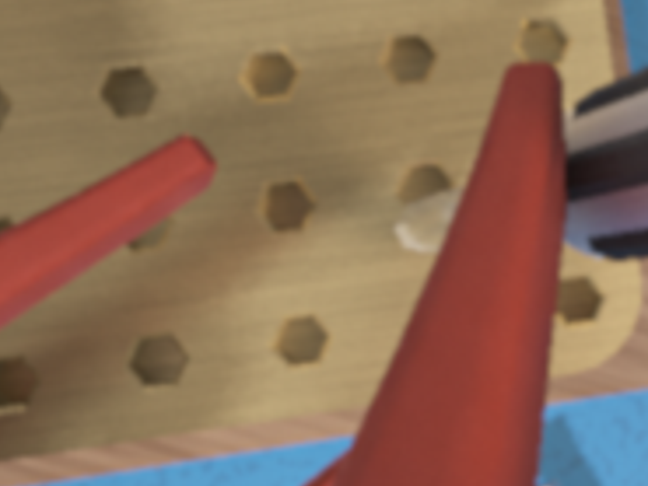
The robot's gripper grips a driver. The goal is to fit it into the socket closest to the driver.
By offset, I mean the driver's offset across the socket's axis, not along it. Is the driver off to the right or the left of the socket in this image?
The left
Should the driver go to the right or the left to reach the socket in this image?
The right
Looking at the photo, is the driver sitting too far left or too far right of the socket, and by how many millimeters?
Too far left, 0.8 mm
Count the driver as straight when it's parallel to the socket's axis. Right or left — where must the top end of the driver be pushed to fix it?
It must be pushed to the left.
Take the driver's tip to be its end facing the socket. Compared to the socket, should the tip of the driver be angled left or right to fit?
Right.
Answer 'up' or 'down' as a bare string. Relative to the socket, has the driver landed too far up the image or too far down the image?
down
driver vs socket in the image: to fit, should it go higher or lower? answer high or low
high
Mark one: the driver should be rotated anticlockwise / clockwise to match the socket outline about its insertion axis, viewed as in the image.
anticlockwise
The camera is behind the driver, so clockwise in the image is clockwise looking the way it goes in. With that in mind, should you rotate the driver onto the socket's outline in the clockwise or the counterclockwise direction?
Rotate it in the counterclockwise direction.
